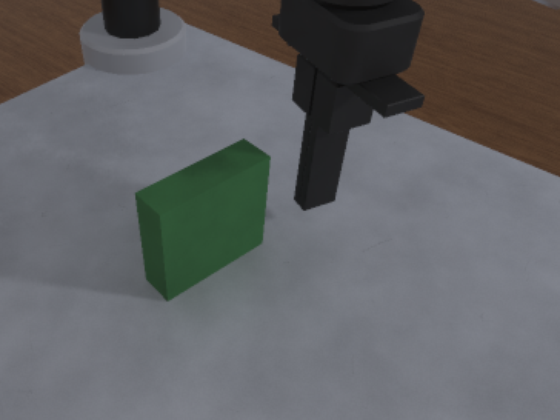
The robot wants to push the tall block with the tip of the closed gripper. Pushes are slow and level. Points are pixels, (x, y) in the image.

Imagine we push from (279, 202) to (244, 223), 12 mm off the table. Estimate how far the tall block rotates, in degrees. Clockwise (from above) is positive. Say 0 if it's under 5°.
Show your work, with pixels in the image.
In the image, it goes mostly left.
The center of mass is at (205, 220). Projected to the push's height, it's at (205, 245).
The push's line passes through the center of mass.
Pushing left, through the center of mass, slides it with almost no turn.
Answer: 0
